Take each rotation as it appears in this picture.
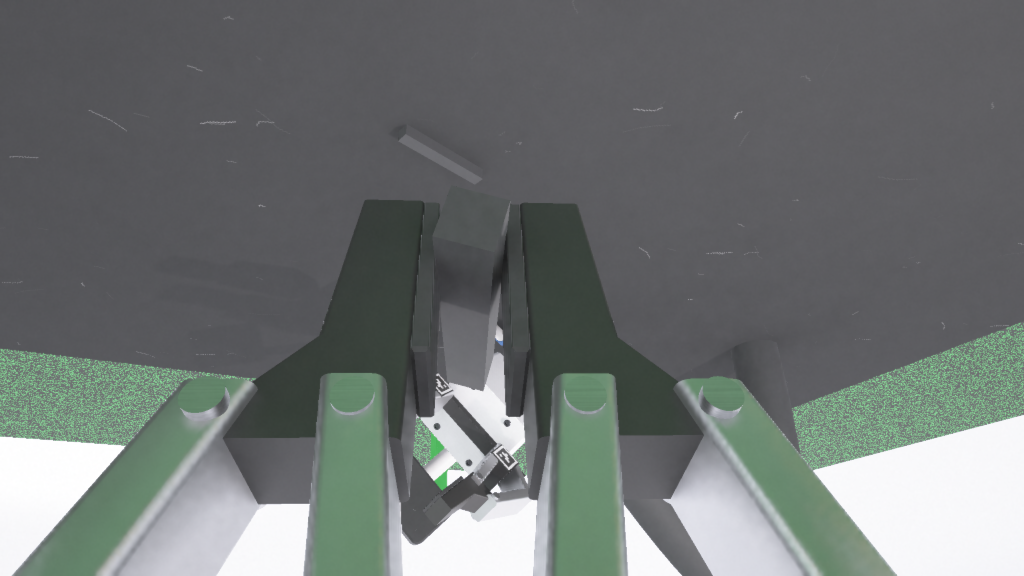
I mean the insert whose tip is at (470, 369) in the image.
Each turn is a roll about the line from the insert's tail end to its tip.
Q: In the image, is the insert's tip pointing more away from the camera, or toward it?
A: Away
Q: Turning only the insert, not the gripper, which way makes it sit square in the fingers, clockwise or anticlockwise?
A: Anticlockwise
